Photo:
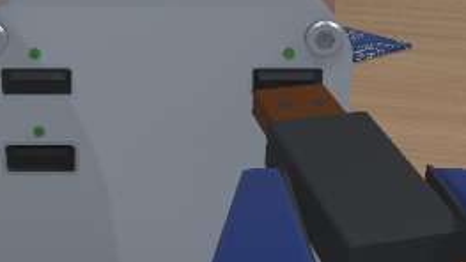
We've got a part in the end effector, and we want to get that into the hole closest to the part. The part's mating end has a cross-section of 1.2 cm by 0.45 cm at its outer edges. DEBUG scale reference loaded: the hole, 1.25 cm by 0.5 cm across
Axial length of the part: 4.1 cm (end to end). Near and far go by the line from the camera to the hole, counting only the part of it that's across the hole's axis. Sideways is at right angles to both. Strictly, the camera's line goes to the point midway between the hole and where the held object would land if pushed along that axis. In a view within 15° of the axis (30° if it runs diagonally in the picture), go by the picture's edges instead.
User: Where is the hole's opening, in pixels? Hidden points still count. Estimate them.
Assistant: (287, 81)
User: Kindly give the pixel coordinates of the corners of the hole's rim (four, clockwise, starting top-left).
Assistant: (252, 68), (323, 68), (321, 95), (251, 95)
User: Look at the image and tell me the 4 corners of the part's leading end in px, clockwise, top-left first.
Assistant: (253, 89), (323, 82), (320, 106), (251, 113)
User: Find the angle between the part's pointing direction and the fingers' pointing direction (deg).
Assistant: 18
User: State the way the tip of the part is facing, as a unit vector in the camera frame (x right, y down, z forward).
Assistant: [-0.23, -0.46, 0.85]
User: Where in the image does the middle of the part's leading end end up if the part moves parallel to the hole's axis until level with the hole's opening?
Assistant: (277, 74)
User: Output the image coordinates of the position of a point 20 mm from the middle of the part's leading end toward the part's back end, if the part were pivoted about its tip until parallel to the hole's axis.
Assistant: (305, 145)
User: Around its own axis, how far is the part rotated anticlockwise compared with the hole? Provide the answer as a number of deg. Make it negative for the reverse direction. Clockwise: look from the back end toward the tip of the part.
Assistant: 0
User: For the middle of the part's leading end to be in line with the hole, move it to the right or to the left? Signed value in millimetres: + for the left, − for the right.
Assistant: -1.0
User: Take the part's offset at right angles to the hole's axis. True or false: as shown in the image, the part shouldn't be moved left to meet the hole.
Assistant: True
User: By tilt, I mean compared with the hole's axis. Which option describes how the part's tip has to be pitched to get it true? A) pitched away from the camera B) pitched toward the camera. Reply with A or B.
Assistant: A
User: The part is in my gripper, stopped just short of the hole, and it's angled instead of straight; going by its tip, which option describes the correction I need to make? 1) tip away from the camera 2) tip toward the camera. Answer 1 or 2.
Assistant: 1
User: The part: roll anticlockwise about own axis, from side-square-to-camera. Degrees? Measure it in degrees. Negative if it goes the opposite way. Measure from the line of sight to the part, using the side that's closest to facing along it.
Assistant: -35
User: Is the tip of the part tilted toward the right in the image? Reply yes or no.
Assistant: no
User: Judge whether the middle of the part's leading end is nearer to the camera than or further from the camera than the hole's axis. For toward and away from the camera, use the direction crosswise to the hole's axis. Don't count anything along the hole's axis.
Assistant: nearer
